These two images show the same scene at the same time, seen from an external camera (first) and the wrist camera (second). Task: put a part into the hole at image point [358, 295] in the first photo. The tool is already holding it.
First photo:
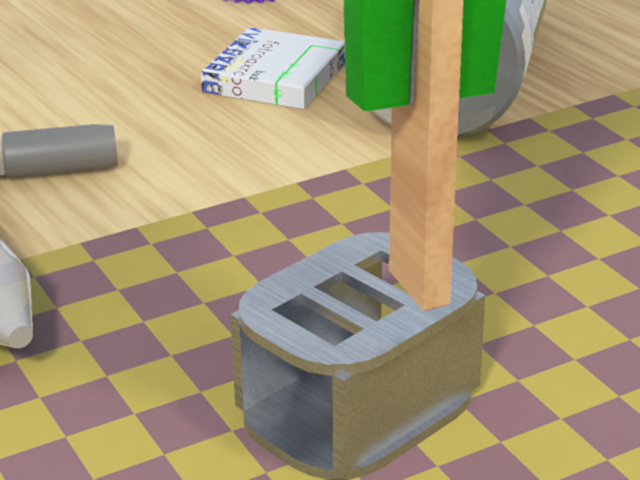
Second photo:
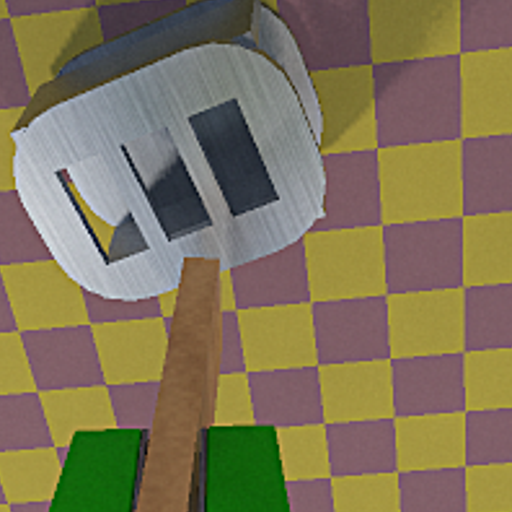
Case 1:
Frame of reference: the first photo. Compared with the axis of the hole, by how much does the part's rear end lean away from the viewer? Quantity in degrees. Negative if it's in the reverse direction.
0

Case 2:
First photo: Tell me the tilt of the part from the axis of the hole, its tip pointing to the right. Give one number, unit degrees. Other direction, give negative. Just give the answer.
0

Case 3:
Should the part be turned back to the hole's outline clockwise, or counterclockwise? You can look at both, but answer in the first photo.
counterclockwise

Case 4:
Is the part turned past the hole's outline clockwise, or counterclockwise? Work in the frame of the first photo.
clockwise

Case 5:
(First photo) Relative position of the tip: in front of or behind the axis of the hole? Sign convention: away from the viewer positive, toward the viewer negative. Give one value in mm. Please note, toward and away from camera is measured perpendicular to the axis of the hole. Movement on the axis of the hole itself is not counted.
-13

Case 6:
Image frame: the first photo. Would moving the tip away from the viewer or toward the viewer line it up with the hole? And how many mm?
Away, 13 mm
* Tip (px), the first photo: (418, 290)
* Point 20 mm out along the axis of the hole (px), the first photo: (359, 219)
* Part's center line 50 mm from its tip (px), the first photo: (425, 77)
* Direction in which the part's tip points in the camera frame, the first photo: [0.01, 0.85, 0.52]
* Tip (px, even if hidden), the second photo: (204, 298)
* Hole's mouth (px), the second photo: (167, 185)
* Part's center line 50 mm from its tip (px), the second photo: (178, 474)
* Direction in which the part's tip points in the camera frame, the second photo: [0.03, -0.60, 0.80]
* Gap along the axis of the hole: 10 mm
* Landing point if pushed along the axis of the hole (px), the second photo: (208, 271)
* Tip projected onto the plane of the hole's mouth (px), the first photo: (417, 329)
